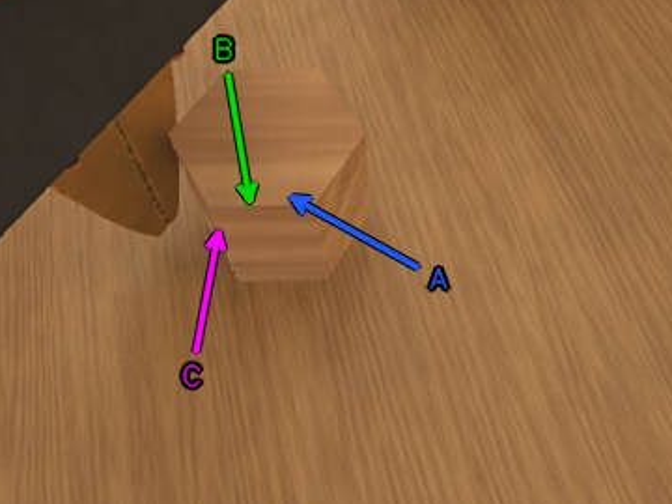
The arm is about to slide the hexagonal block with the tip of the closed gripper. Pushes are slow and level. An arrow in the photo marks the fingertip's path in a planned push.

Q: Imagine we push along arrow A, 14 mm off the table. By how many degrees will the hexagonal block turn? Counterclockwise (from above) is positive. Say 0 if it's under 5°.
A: 0
